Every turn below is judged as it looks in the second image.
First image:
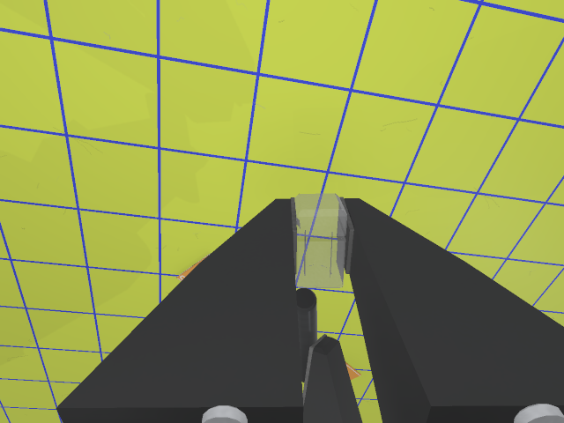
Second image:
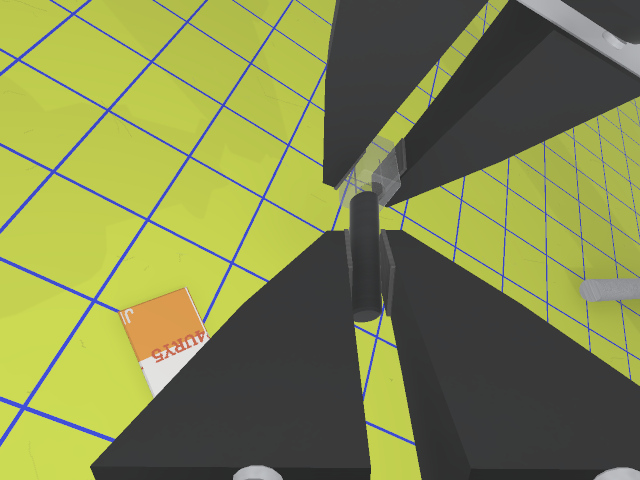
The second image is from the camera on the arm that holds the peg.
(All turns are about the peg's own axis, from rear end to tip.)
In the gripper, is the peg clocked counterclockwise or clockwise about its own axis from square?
clockwise
